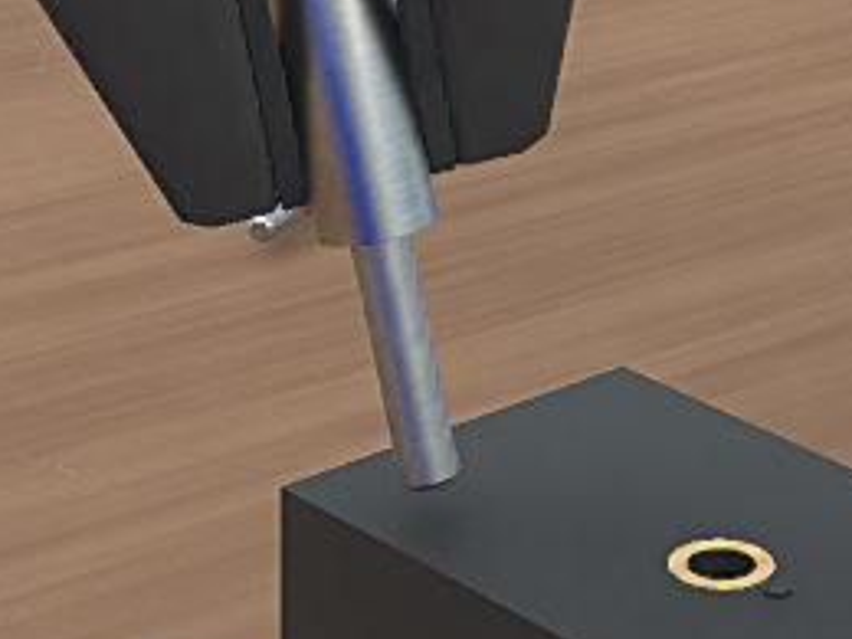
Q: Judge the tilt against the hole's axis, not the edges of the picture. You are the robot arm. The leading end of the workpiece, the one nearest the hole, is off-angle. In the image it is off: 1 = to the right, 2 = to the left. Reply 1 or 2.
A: 1
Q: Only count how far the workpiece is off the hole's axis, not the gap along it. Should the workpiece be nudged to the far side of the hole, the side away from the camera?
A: No
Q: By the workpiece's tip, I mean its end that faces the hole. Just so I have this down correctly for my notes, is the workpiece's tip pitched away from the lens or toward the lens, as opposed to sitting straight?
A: Toward
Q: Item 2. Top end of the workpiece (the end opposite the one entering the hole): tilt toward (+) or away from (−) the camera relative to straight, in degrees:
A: -6°
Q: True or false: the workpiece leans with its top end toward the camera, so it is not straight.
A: False
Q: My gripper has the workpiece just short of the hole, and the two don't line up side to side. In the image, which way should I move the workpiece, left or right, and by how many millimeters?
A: Right, 19 mm
